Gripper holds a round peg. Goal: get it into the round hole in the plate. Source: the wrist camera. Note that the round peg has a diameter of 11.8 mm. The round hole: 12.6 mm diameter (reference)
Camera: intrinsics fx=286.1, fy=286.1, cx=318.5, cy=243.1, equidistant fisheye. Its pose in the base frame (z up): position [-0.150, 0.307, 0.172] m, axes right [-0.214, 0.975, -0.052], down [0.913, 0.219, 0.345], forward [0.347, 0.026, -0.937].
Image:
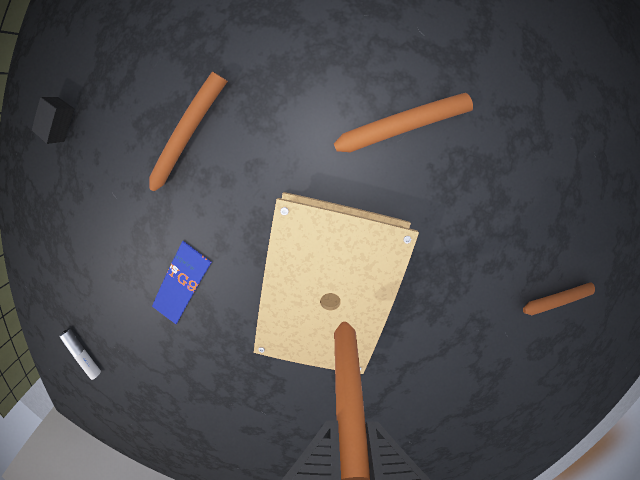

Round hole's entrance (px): (330, 301)
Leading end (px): (344, 324)
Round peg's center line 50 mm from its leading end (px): (349, 401)
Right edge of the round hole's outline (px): (340, 301)
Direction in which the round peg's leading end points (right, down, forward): [0.02, -0.46, 0.89]
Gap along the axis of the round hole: 19.5 mm
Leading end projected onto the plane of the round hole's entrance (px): (343, 306)
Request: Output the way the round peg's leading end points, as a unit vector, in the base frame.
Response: [-0.12, -0.06, -0.99]
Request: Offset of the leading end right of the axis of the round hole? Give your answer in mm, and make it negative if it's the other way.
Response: 8.0
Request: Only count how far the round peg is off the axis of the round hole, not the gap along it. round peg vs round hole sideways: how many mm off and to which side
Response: 8.0 mm, right
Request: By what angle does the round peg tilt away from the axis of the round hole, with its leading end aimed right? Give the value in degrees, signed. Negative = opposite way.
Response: -1.6
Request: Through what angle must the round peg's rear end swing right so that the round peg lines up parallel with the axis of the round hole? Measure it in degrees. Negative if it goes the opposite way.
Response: -1.6
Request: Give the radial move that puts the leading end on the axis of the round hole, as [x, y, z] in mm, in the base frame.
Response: [-1.0, -8.5, 0.0]
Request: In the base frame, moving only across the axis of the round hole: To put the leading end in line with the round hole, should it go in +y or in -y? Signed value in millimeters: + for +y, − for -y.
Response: -8.5
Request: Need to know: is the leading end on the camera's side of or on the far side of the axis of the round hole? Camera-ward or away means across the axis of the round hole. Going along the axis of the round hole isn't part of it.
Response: Far side
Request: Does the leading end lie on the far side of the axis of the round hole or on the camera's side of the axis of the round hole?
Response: Far side
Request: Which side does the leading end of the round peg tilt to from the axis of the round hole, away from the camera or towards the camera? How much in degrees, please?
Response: Towards, 7.3°
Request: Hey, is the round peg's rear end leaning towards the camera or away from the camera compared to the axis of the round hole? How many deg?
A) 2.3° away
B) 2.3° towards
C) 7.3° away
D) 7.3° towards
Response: C
